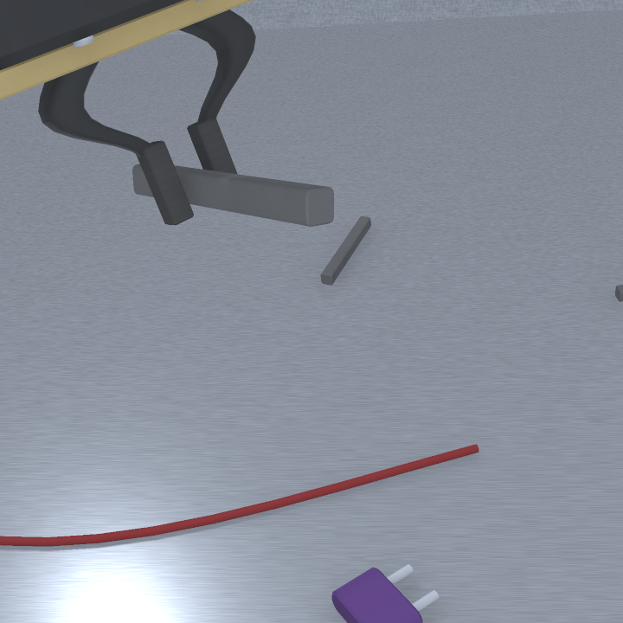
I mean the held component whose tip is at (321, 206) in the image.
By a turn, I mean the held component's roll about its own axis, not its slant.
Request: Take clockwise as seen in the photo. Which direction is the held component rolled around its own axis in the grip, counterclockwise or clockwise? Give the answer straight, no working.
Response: Clockwise
